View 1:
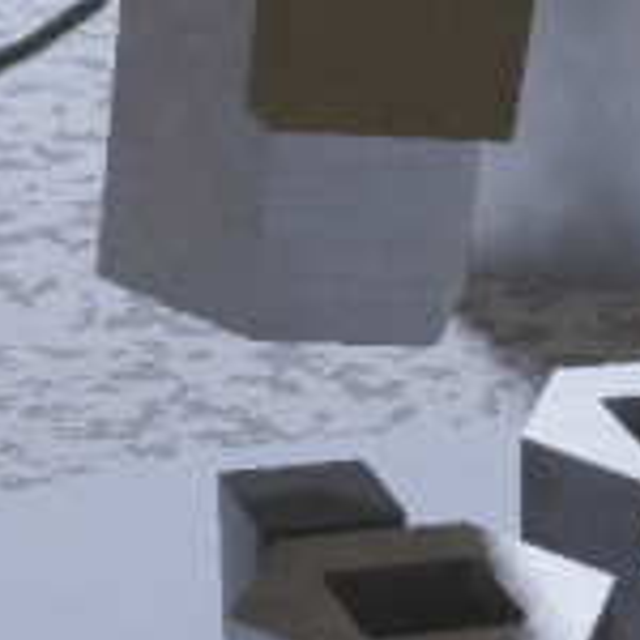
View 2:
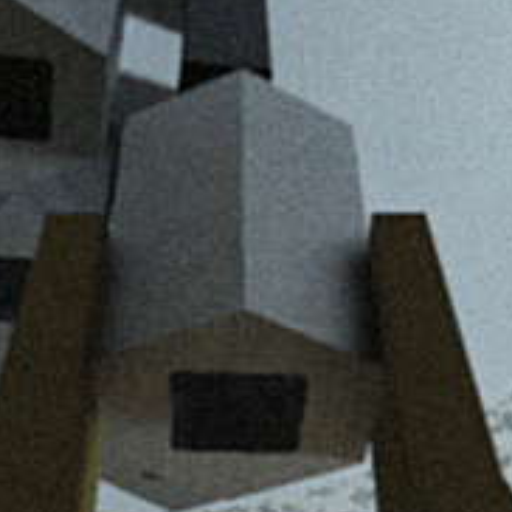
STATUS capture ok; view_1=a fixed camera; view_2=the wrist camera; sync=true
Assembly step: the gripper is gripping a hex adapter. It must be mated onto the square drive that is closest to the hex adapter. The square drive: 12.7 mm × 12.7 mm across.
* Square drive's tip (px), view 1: (312, 494)
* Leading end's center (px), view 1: (283, 286)
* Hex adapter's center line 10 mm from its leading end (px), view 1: (296, 166)
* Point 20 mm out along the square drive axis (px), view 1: (306, 263)
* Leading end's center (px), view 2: (236, 169)
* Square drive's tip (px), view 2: (222, 104)
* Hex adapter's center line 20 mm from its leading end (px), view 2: (236, 294)
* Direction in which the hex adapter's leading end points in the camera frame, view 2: [0.00, -0.64, 0.77]
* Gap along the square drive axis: 1.75 cm
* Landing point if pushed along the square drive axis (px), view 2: (235, 97)
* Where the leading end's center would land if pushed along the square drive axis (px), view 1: (289, 488)
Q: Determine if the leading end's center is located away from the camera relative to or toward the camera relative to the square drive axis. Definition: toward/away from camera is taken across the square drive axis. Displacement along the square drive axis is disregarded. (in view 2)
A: Toward
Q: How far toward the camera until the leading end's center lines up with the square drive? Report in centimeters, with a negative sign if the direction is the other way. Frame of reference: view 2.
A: -0.12
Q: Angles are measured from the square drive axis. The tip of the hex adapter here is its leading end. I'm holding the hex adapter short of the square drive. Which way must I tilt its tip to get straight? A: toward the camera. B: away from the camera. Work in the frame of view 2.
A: B
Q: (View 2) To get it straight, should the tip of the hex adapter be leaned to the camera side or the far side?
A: Lean it 8° to the far side.
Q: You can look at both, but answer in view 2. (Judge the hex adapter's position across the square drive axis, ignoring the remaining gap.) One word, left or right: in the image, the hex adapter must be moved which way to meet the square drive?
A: left
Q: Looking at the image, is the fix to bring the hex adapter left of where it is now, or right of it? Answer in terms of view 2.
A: The fix is to bring it left.
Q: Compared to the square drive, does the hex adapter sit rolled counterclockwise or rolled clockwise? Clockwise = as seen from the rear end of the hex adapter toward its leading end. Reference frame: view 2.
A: Counterclockwise
